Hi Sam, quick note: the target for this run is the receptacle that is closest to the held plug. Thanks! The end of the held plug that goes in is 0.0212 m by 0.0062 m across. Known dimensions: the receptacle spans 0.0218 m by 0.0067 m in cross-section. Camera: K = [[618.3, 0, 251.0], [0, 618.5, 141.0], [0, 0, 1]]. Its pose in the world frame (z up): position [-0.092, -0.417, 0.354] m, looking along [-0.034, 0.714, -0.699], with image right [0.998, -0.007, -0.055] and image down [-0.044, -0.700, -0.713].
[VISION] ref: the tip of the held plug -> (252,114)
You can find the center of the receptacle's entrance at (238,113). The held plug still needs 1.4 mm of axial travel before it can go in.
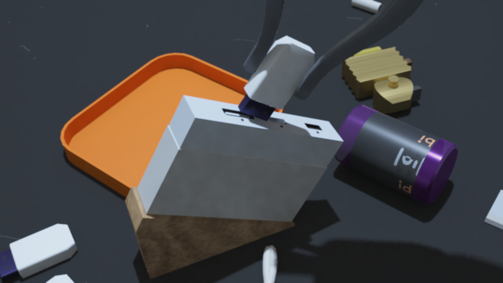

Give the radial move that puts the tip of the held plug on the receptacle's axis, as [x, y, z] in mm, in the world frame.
[-7.6, -3.3, 5.1]

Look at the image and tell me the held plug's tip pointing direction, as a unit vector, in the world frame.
[-0.58, -0.24, -0.78]

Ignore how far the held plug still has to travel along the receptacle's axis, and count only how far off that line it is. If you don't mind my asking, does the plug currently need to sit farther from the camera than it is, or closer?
closer

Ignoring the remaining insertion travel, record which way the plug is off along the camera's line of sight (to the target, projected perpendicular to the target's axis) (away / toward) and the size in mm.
Away, 6 mm

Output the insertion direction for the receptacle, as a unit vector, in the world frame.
[-0.49, -0.20, -0.85]

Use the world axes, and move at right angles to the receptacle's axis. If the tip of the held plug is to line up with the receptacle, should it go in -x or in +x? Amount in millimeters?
-x, 8 mm

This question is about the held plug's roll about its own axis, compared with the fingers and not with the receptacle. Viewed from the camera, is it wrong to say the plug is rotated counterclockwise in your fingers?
No

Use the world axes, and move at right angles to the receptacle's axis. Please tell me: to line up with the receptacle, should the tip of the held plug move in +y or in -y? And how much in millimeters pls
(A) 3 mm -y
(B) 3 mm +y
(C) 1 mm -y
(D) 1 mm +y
A

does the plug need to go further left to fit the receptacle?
yes

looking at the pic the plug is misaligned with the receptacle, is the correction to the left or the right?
to the left

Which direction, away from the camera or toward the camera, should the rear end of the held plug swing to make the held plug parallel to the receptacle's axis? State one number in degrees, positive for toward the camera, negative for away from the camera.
5

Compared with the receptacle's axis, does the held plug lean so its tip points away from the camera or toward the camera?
Toward

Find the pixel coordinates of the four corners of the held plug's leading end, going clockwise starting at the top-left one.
(237,106), (264,116), (267,121), (240,112)

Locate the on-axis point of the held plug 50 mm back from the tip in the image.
(298,47)

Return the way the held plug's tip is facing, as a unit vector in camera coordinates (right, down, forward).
[-0.53, 0.75, 0.39]

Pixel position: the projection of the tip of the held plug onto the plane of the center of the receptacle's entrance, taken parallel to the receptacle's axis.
(251,115)
